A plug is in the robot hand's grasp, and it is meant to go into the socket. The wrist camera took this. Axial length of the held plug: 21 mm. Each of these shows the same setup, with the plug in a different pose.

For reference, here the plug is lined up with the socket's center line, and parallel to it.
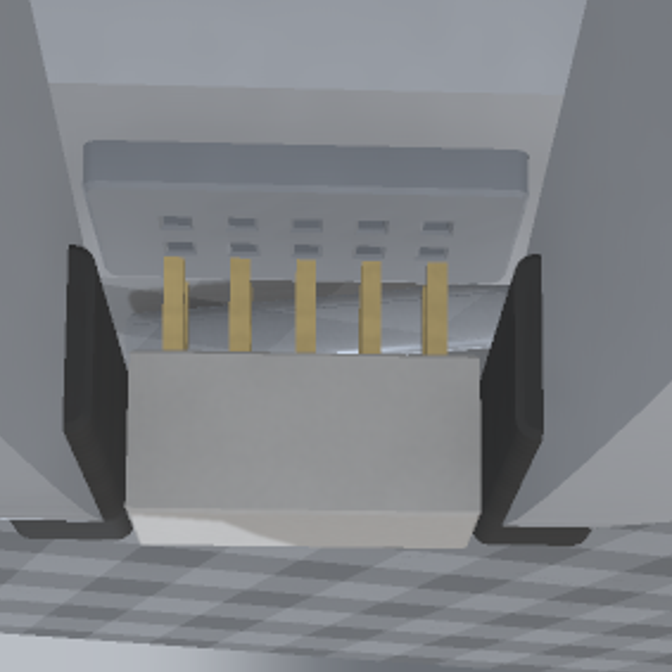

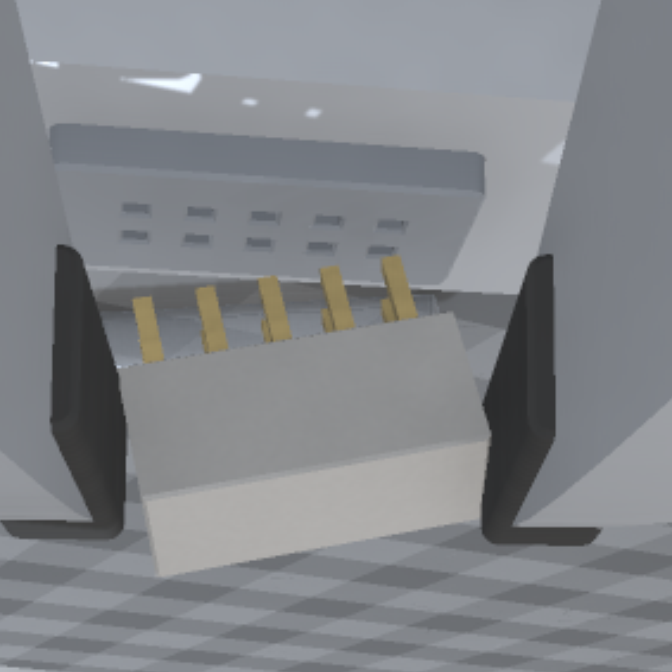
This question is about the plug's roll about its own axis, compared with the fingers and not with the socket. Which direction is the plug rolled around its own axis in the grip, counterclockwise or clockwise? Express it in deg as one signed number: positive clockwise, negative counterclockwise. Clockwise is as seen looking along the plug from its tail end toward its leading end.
-2

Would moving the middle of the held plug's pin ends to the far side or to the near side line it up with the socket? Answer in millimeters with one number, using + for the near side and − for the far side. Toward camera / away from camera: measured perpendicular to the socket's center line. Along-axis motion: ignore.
+2.9

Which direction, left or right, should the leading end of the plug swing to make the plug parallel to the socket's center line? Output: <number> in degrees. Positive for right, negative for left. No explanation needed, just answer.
+11

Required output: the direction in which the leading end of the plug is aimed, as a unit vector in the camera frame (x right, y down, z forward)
[-0.22, -0.86, 0.47]

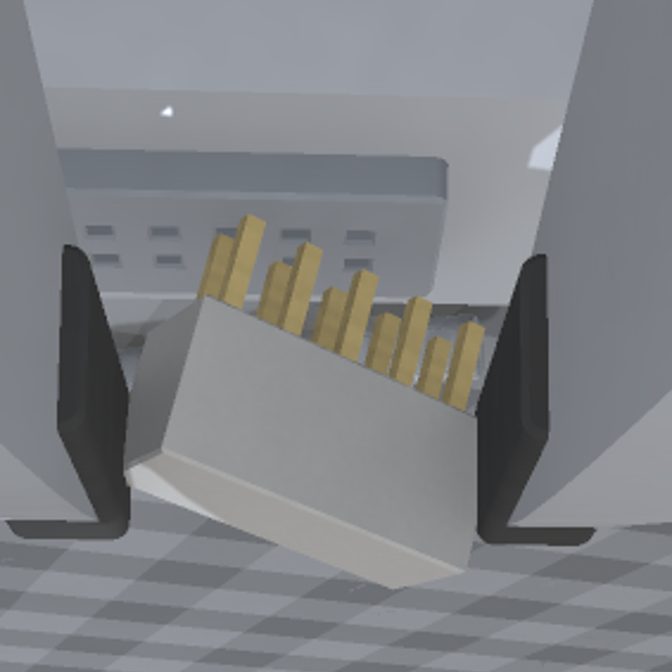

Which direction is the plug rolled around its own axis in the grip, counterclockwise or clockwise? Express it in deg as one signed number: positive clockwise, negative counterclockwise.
+27

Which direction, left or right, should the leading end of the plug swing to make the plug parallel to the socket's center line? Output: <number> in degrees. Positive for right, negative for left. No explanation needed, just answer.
-14

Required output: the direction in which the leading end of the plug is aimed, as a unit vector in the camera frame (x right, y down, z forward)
[0.24, -0.95, 0.22]
